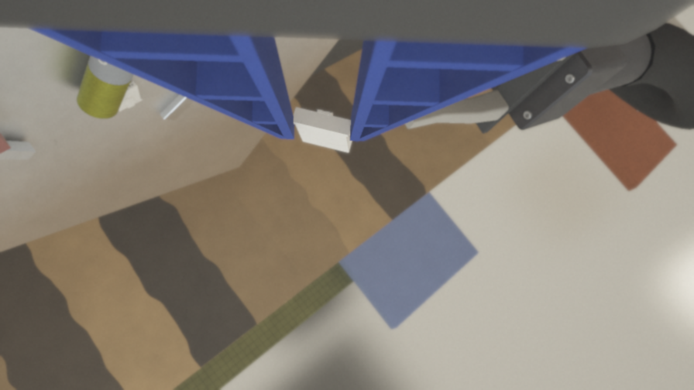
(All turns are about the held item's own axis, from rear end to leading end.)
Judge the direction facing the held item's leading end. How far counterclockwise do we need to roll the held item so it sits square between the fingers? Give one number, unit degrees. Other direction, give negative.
-14

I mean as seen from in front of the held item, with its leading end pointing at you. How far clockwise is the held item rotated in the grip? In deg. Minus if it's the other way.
-14

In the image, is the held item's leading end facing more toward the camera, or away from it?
Away

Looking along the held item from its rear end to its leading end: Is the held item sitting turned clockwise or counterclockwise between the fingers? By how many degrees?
14 degrees clockwise
